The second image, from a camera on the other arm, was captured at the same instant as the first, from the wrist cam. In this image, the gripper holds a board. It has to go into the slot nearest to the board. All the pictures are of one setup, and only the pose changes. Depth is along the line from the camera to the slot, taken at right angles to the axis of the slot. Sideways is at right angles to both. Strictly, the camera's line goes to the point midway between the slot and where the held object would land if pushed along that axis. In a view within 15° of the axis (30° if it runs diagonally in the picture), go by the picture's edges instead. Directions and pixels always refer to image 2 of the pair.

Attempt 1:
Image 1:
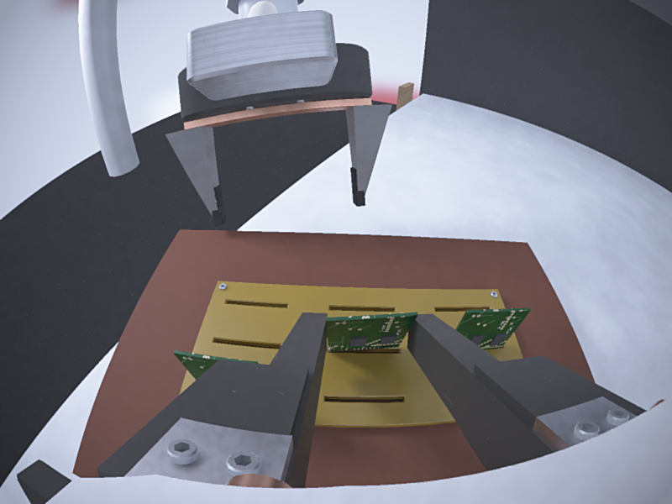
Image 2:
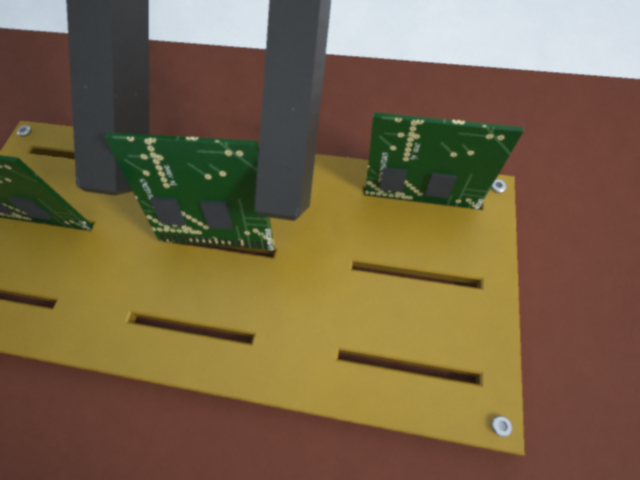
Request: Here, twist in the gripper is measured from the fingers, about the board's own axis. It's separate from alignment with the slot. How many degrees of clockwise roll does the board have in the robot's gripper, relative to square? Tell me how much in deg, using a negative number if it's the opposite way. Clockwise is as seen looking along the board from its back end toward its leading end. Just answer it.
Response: -5
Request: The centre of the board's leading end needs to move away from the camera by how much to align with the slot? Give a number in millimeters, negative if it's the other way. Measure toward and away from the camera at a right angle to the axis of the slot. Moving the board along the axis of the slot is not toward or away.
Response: 0.6
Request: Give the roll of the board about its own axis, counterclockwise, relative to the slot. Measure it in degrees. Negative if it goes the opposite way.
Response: 5
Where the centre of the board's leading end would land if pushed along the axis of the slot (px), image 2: [217, 245]
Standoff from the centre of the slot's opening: 1.2 mm

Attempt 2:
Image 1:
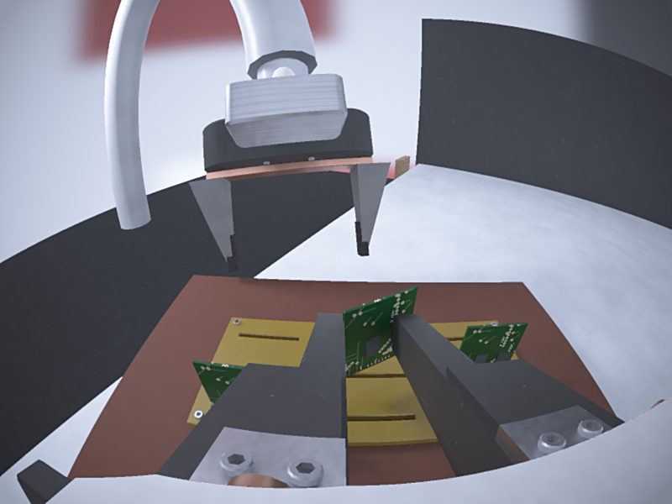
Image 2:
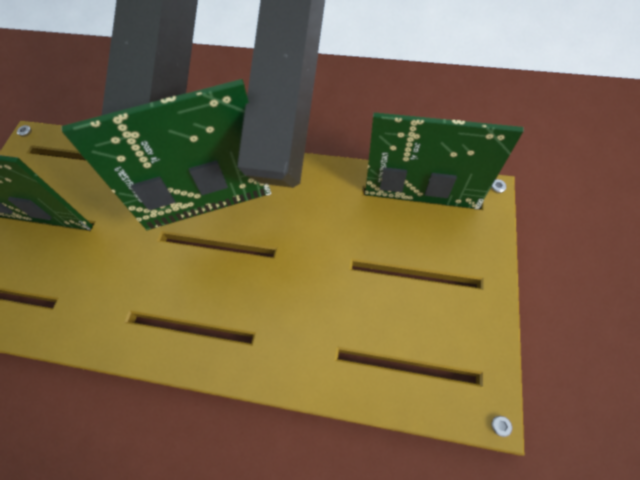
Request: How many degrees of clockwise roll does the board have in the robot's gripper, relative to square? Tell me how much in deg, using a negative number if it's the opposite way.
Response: -29
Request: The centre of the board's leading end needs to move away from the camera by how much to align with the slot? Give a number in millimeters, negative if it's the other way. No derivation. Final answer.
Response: -2.4
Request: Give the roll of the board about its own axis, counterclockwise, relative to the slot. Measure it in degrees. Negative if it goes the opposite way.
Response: 29
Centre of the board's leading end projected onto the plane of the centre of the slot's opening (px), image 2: [222, 233]
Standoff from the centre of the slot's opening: 14.3 mm

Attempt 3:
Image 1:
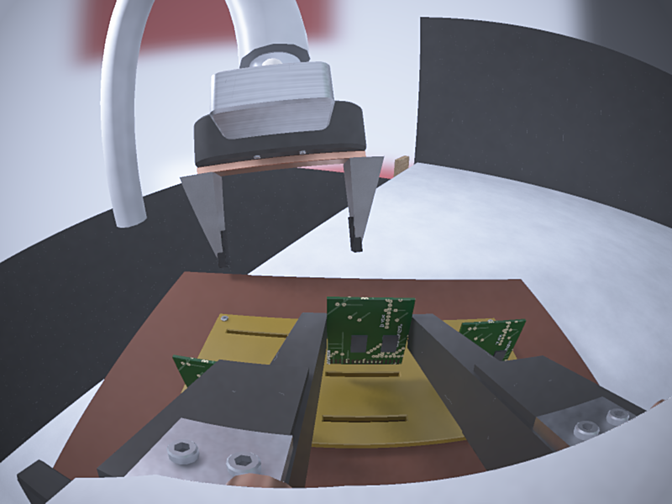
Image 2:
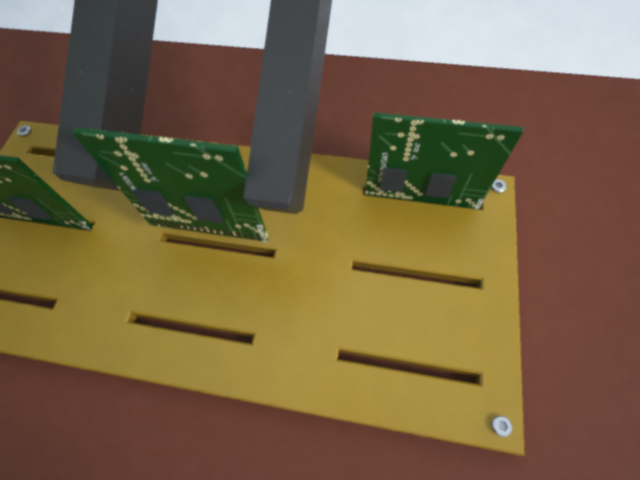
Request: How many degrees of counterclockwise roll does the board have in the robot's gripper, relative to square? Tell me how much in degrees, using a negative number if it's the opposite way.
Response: 0
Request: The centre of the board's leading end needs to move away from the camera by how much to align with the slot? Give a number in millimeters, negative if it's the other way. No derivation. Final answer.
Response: 0.0
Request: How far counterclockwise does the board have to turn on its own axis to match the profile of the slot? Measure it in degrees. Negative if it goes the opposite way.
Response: 0
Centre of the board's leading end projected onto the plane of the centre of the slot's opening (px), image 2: [216, 244]
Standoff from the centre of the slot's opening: 8.4 mm

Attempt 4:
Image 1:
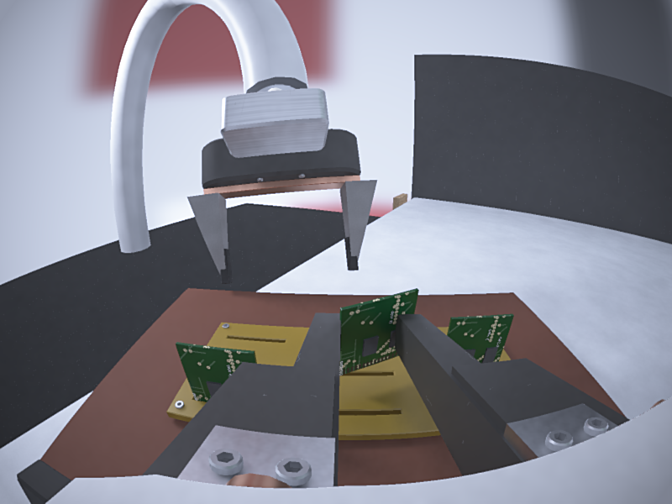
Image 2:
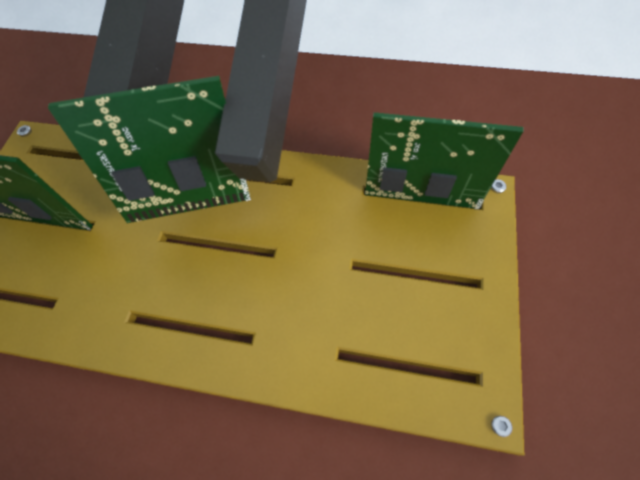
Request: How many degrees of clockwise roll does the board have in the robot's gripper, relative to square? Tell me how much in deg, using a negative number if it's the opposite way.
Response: -24
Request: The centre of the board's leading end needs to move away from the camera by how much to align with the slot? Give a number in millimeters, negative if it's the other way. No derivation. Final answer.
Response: -8.1
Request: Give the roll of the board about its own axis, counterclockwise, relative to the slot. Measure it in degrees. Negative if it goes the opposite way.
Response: 24
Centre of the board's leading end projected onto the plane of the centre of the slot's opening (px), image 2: [201, 228]
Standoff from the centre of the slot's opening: 11.1 mm

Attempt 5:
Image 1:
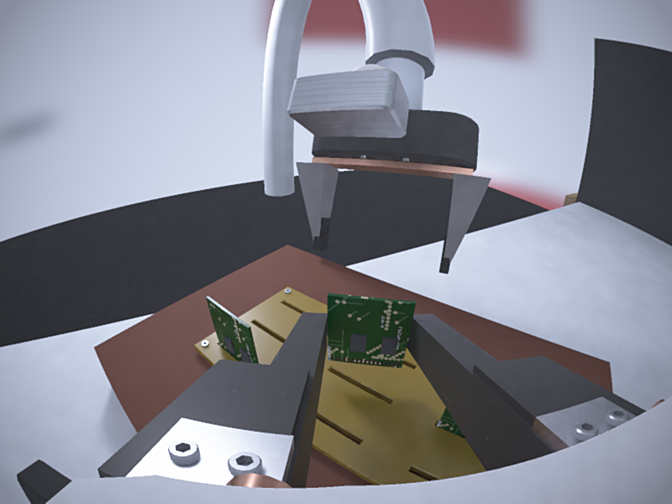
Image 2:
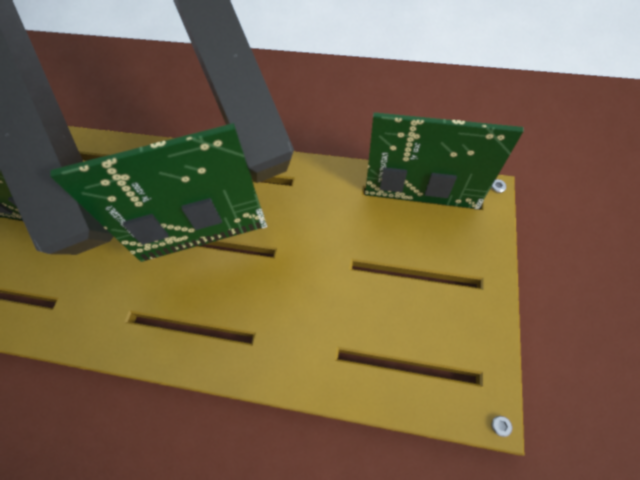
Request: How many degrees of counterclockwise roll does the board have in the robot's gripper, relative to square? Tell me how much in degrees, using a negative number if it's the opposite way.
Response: -8
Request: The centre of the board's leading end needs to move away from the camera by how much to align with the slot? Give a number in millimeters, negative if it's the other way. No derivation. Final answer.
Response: 4.3
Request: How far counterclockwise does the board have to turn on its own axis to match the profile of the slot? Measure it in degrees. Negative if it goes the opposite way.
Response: -27
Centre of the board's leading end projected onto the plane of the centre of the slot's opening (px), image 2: [215, 258]
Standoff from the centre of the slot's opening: 11.2 mm
